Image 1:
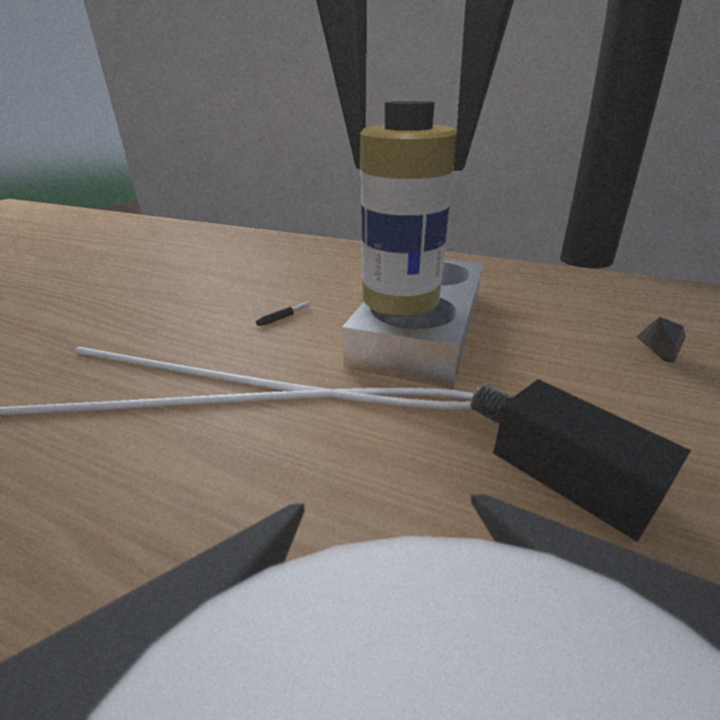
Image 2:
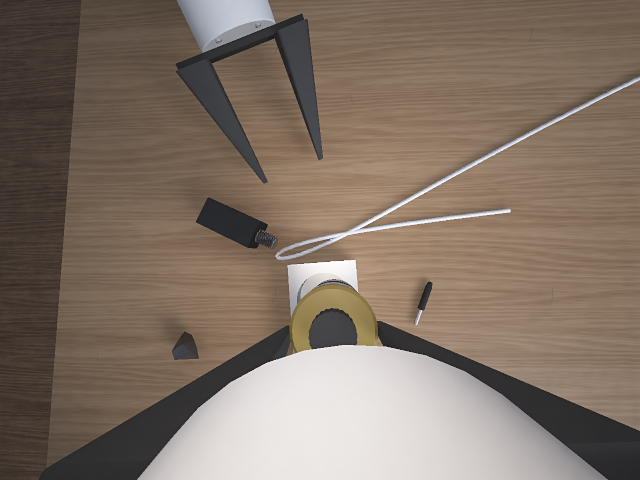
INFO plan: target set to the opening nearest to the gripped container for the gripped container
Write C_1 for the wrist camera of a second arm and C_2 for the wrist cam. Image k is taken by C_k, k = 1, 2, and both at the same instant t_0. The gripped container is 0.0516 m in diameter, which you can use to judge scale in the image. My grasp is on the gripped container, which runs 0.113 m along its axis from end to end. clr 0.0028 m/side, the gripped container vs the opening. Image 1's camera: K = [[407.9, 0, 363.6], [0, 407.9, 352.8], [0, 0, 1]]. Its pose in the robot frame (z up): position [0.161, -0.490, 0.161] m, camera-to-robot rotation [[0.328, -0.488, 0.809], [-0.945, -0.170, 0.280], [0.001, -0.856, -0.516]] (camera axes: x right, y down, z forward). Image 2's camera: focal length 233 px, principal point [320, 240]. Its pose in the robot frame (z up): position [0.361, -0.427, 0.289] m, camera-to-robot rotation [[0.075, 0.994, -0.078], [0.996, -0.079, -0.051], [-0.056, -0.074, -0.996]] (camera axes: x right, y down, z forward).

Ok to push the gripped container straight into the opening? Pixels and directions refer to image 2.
No. Tilt the gripped container's tail end 3° down in the image, pivoting on its leading end. Move the gripped container 10 mm left and 3 mm up in the image. Then push it straight in.
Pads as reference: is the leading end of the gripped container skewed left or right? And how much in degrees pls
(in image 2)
2° right
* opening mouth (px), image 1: [413, 309]
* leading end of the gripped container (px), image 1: [400, 299]
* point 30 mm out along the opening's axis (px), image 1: [416, 265]
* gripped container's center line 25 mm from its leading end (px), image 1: [402, 264]
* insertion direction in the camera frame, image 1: [0.00, 0.86, 0.52]
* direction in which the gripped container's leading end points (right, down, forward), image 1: [0.01, 0.83, 0.56]
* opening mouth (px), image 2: [324, 300]
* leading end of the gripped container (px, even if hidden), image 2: [334, 305]
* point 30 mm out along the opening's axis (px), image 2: [323, 307]
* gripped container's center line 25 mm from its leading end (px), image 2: [334, 309]
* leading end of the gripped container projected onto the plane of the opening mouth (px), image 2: [334, 304]
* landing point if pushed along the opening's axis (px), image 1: [400, 304]
